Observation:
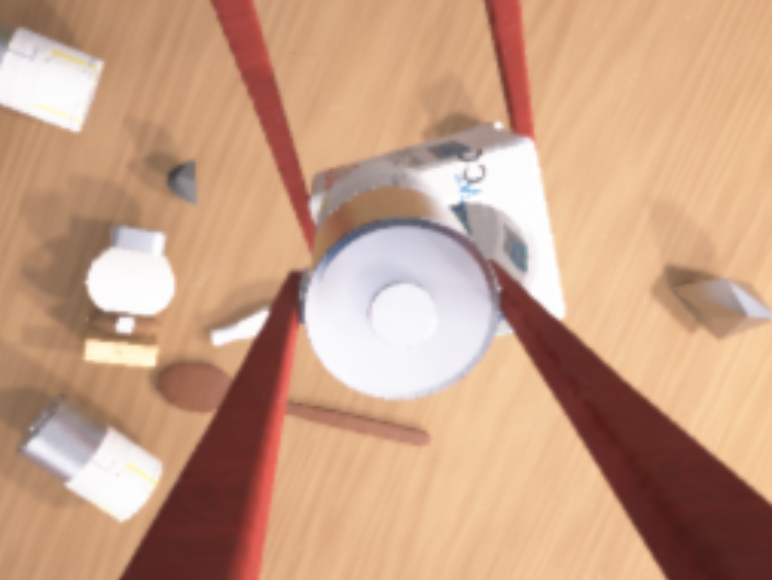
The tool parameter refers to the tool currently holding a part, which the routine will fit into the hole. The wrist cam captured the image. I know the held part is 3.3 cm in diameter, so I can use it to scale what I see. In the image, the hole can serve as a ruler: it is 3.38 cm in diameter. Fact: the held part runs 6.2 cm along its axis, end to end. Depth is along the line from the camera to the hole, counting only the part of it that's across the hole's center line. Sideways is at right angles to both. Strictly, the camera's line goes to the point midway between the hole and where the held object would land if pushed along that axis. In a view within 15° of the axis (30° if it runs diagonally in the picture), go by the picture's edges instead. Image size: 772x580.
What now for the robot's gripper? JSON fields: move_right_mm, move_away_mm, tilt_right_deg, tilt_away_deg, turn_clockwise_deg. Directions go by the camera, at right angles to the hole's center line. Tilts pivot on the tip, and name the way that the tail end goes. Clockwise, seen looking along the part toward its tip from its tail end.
{"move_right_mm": 14.9, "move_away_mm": 21.2, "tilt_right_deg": 1, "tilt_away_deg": 1, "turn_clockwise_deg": 0}
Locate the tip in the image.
(381, 227)
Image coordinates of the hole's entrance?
(467, 265)
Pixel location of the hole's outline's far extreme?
(494, 316)
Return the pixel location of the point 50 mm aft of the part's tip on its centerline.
(397, 291)
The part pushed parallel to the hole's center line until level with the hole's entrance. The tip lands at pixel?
(380, 224)
